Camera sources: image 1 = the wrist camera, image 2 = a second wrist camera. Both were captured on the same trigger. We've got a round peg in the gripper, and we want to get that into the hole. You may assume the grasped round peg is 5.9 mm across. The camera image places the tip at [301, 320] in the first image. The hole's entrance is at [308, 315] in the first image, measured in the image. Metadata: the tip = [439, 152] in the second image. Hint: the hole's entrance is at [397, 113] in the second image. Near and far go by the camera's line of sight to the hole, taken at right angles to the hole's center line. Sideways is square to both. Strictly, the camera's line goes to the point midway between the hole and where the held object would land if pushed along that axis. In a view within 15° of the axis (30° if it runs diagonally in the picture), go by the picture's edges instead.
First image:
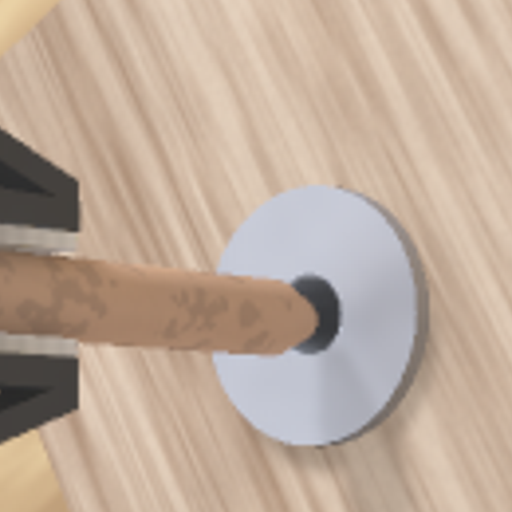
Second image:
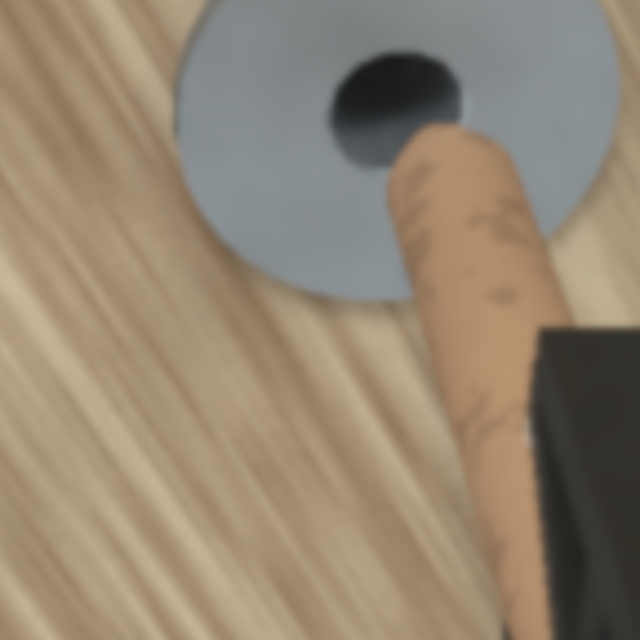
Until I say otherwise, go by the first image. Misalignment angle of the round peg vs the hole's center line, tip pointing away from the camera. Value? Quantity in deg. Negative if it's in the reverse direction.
-1
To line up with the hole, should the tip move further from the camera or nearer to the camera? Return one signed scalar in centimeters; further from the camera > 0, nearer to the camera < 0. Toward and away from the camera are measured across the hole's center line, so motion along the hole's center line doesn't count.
0.2
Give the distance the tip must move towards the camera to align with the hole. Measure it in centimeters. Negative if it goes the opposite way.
-0.2
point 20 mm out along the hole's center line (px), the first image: [138, 302]
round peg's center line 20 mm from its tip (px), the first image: [124, 304]
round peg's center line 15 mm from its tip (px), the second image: [496, 321]
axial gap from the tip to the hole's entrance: 0.3 cm
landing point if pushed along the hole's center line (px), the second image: [429, 123]
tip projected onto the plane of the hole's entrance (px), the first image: [323, 322]
